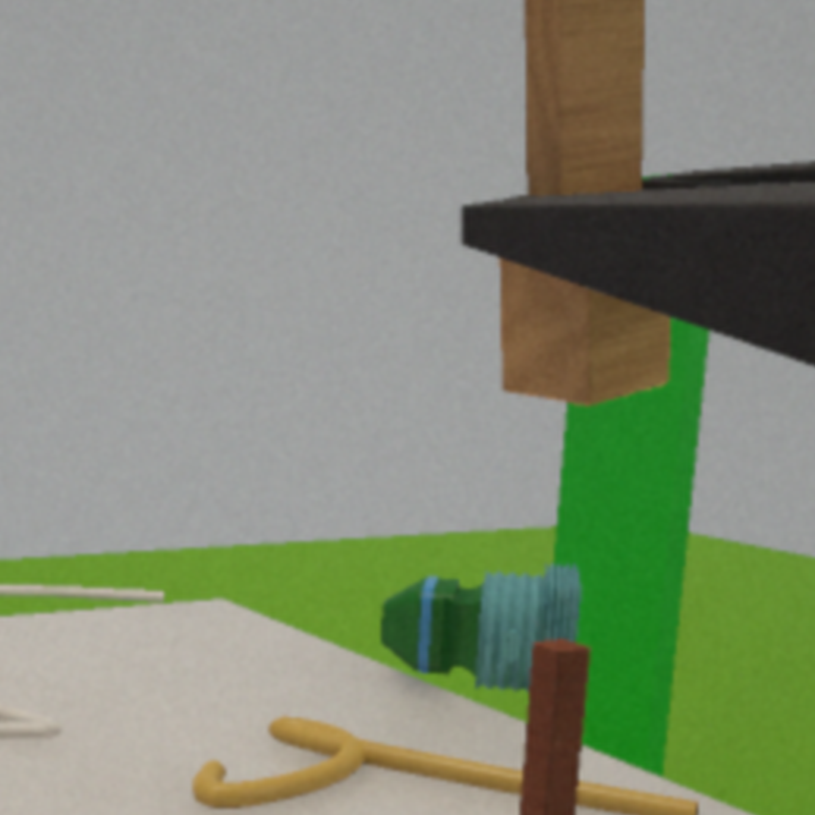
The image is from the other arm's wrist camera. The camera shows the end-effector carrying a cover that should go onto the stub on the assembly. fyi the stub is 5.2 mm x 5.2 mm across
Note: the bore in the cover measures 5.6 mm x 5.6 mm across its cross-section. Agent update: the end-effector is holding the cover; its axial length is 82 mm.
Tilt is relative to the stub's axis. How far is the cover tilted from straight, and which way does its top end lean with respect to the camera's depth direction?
10 degrees, top end toward the camera
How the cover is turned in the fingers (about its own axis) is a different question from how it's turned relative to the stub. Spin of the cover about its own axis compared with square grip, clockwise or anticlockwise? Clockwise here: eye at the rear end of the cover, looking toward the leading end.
anticlockwise
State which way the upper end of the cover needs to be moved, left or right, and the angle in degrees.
Right, 5 degrees
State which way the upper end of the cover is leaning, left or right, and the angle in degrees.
Left, 5 degrees
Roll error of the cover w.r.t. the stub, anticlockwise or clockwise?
anticlockwise
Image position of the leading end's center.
x=584, y=387
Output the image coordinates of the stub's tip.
x=561, y=645
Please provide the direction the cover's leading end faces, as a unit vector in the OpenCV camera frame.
[0.10, 0.93, 0.37]
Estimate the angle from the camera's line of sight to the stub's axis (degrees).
77°
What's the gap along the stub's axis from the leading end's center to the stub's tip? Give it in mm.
30.7 mm
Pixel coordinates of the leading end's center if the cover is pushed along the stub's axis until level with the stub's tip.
x=561, y=645
